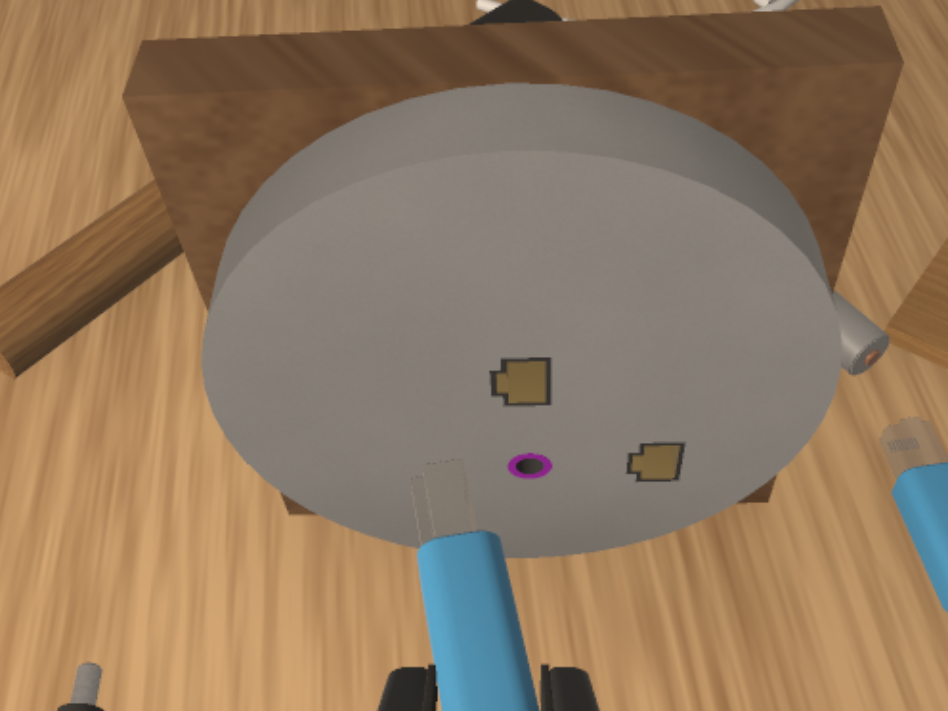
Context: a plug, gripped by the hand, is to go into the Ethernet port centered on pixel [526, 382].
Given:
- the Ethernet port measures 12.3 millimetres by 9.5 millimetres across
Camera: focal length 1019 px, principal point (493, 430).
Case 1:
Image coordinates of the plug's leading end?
(443, 480)
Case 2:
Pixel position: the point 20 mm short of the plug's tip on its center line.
(464, 587)
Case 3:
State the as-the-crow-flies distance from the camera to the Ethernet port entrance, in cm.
19.5 cm
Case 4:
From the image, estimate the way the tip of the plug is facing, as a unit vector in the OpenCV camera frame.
[-0.19, -0.79, 0.58]
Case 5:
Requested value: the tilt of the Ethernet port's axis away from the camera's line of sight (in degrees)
50.7
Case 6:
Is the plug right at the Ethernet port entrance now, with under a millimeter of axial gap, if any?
no
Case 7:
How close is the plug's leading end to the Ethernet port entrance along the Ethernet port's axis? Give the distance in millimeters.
29.3 mm
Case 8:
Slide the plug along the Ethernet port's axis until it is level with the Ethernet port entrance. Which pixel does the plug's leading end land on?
(448, 346)
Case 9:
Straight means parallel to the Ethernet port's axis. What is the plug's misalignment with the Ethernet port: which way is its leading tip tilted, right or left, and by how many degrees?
Left, 10.9 degrees
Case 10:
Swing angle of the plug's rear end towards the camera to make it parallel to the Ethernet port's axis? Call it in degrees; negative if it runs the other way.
+0.3
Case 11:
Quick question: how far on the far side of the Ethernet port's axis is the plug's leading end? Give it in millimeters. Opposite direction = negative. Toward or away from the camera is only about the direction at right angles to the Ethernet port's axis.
-10.2
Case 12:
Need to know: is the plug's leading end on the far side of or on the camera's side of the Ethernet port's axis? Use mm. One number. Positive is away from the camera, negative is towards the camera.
-10.2
